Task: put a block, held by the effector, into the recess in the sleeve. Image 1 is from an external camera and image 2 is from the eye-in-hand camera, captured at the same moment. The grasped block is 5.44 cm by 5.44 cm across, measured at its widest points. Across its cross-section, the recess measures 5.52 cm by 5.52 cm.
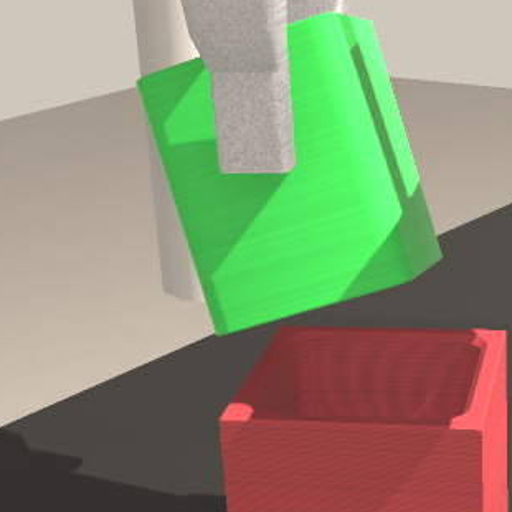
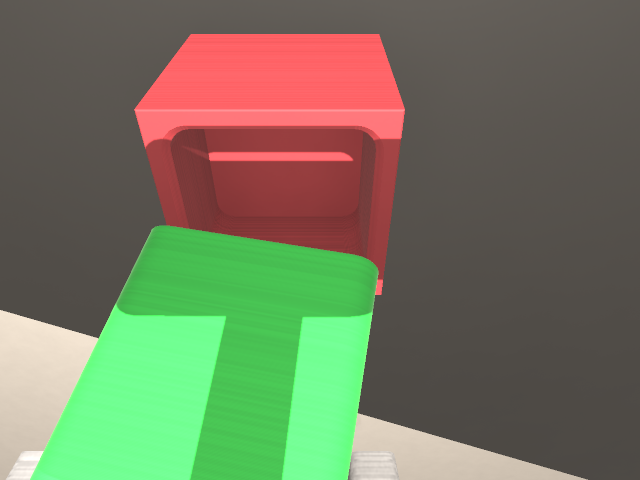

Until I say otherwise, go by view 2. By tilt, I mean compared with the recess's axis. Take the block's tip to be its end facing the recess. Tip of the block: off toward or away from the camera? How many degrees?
Toward, 19°
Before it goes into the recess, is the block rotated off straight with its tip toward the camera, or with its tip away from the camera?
It's rotated with its tip toward the camera.
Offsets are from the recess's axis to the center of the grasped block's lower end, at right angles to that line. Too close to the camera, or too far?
Too far.
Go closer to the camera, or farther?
Closer.
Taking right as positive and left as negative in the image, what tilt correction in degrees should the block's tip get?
-9°
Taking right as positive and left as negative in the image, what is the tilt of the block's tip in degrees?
9°
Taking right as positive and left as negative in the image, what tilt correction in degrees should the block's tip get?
-9°
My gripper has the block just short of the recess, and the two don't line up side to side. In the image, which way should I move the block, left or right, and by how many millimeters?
Left, 1.1 mm
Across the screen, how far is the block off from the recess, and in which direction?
1.1 mm to the right
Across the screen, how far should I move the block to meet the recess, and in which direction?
1.1 mm to the left
